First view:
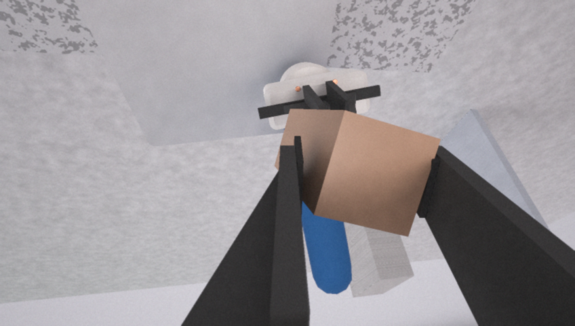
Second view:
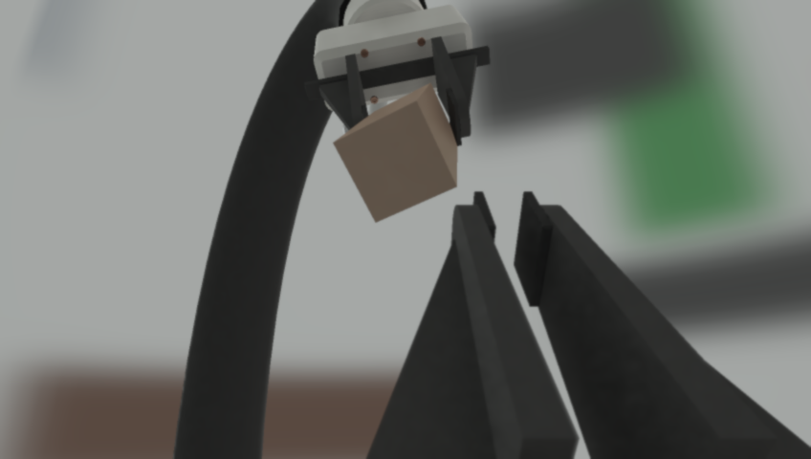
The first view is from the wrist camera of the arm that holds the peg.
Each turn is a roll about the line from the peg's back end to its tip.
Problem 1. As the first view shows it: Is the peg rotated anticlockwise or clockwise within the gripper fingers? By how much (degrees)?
clockwise, 16 deg
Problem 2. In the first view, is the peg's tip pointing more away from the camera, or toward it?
away
